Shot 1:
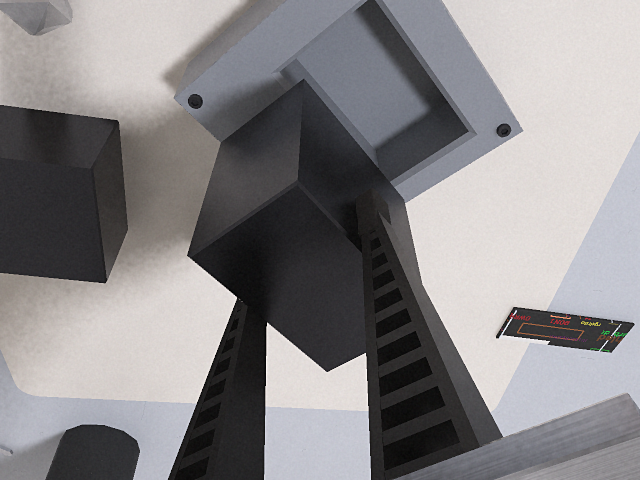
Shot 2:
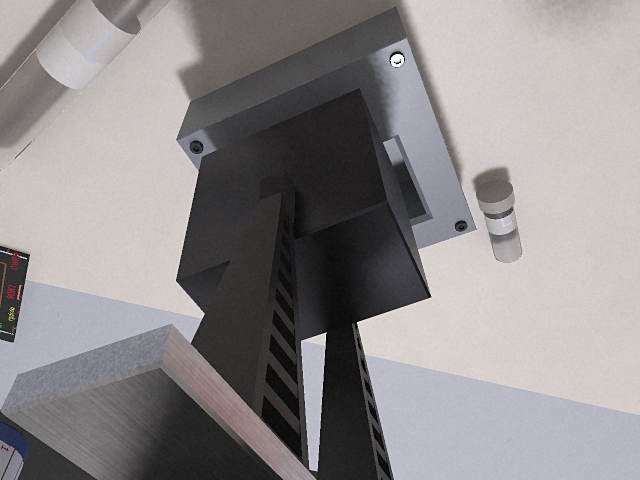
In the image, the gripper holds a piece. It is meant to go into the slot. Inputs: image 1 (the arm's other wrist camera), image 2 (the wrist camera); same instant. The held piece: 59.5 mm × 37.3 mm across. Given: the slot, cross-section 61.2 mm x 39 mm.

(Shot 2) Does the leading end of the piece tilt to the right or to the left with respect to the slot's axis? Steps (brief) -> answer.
Leading end at [301, 164]
50 mm back along its center line: [305, 257]
If it were straight, that would be at [298, 257]
The difference has a component of 7.2 px to the right
At about 3.44 px/mm, that's 7.2 / 3.44 = 2.1 mm
Its tail end leans asin(2.1 / 50) = 2° that way, so its leading end points to the left
=> Left

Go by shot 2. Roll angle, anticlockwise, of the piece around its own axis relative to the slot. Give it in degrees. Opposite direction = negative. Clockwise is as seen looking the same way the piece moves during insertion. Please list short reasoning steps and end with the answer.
Across its leading end, its midline runs from [230, 193] to [376, 133]
Matched to the slot, that would run from [231, 194] to [376, 132]
So it's rolled about 1° clockwise
=> -1

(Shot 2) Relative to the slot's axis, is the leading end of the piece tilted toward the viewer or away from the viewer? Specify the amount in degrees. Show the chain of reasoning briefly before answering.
Leading end at [301, 164]
50 mm back along its center line: [305, 257]
If it were straight, that would be at [298, 257]
The difference has a component of 0.0 px away from the viewer
At about 2.57 px/mm, that's 0.0 / 2.57 = 0.0 mm
Its tail end leans asin(0.0 / 50) = 0° that way
=> 0°

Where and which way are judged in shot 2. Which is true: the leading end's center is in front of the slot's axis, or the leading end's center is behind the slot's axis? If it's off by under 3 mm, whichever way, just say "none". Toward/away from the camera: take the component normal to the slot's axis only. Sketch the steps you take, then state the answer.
Shot 2: leading end at [301, 164], slot at [339, 207]
Shot 1: leading end at [315, 170], slot at [378, 105]
Let g be the gap along the axis, d the offset away from shot 2's camera, and s the offset to the right in shot 2
s ≈ -14.2 mm
In shot 2 it looks -16.2 mm out along the axis: 0.6 g + 0.8 d + 0.04 s = -16.2
In shot 1 it looks -26.5 mm across the axis (right is positive): 1.0 d - 0.02 s = -26.5
Solving: g = 9.7 mm, d = -26.8 mm
=> In front

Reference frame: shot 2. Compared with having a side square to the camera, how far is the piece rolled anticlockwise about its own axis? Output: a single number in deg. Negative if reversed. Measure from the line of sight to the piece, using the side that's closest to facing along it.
23

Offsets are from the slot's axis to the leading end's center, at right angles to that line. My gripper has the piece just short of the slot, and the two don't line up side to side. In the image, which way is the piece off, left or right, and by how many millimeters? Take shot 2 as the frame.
Left, 14.2 mm
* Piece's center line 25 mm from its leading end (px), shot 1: [315, 210]
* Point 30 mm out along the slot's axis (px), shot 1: [386, 149]
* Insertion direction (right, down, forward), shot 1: [-0.01, -0.64, 0.77]
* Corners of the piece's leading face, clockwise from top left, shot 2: [205, 156], [358, 89], [393, 172], [253, 227]
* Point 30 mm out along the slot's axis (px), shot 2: [342, 256]
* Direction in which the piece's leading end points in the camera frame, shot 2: [-0.05, -0.64, 0.77]
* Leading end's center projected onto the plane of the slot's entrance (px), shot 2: [301, 150]
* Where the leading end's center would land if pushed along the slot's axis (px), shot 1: [315, 156]

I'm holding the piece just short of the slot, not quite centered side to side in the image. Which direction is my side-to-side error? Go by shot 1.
Leftward.

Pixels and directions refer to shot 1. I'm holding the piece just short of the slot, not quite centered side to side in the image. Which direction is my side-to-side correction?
Rightward.
